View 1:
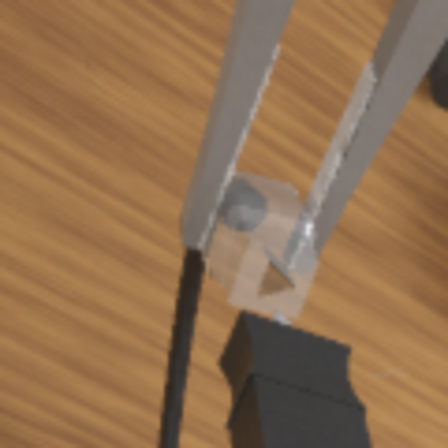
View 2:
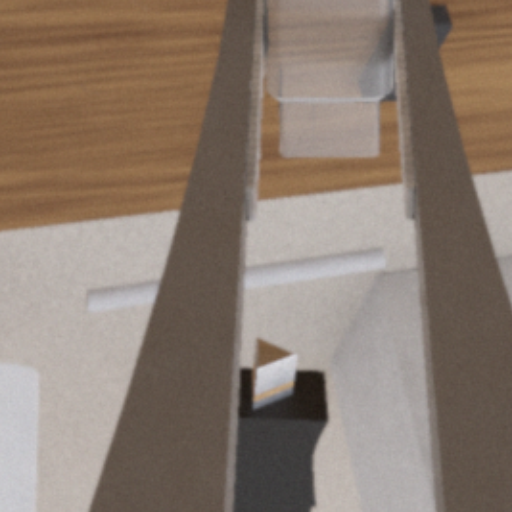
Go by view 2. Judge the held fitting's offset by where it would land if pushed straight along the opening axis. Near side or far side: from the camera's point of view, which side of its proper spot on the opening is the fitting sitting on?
Near side

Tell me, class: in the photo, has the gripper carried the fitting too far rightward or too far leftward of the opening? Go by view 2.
It has carried it too far leftward.

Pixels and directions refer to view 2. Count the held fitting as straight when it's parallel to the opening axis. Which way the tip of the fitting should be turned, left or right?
It should be turned to the left.
